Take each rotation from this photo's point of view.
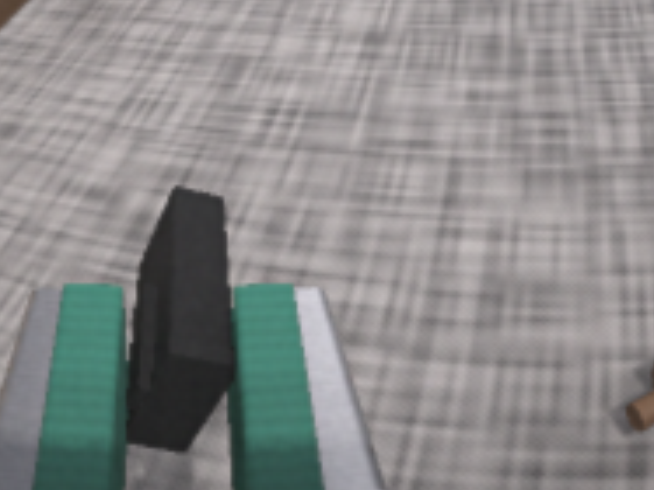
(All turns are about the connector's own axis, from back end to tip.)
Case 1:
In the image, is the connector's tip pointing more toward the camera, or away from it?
Away
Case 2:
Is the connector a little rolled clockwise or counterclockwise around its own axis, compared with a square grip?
Clockwise
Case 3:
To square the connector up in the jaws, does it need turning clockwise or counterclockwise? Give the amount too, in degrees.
Counterclockwise, 18 degrees
